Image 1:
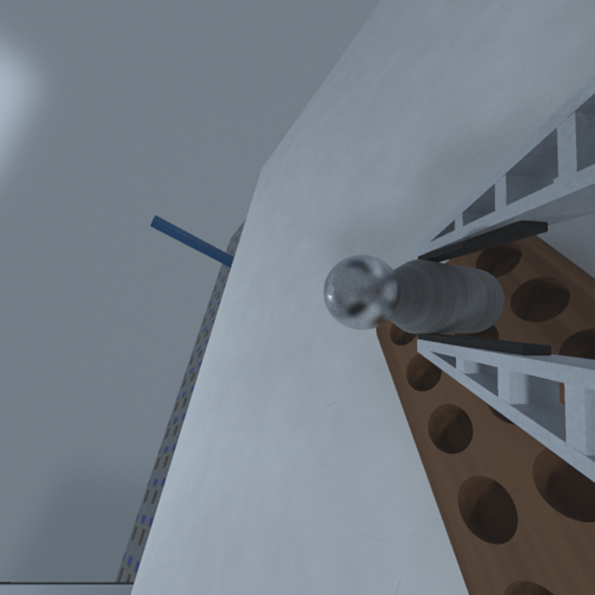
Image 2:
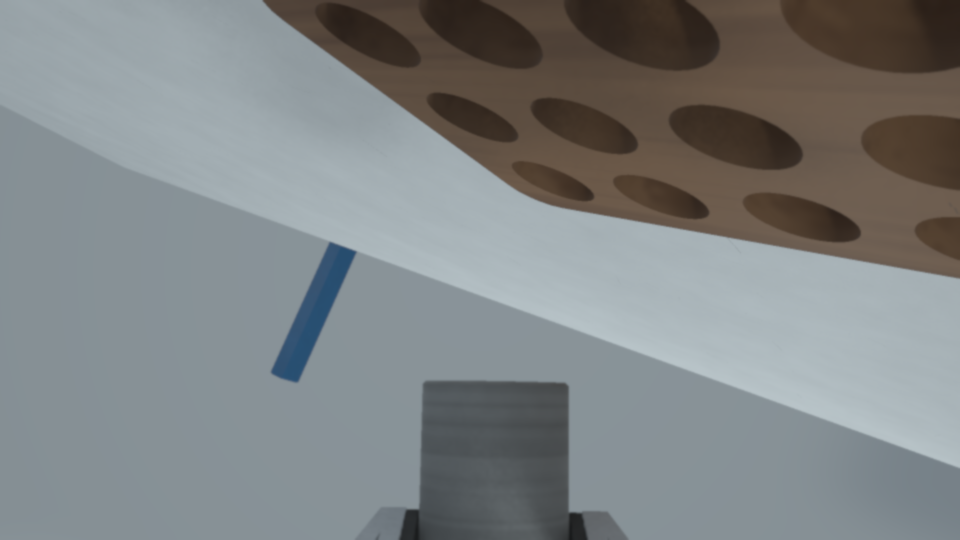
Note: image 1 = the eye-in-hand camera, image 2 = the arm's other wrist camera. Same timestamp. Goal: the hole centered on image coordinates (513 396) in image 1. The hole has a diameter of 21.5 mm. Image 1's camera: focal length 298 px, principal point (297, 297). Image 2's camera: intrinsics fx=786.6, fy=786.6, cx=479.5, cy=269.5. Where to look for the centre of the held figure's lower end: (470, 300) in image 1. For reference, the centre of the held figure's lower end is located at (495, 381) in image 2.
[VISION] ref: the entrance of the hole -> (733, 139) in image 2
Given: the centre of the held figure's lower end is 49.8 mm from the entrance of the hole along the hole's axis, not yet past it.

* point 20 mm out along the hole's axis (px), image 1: (488, 382)
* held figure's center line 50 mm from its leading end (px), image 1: (355, 291)
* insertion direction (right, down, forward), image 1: [0.80, 0.42, 0.44]
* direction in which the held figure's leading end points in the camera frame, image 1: [0.87, 0.05, 0.50]
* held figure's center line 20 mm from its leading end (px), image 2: (493, 524)
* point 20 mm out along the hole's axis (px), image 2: (689, 253)
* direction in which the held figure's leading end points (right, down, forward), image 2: [0.02, -0.99, 0.15]
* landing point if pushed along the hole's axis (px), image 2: (620, 79)
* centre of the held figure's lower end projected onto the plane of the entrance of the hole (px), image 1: (537, 351)
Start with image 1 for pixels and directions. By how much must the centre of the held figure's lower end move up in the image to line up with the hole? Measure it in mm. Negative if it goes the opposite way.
-13.4
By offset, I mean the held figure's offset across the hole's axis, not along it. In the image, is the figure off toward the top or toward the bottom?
Top
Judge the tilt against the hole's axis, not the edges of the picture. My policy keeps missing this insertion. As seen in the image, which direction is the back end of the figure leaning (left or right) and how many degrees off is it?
Left, 12 degrees
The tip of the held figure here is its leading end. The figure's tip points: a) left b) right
b
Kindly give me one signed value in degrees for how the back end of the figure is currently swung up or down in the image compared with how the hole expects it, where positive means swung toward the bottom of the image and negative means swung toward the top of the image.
+18°
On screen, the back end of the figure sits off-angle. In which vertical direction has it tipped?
Down
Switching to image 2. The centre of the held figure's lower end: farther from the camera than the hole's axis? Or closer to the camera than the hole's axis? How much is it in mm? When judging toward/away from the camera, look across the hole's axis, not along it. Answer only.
closer, 7.1 mm
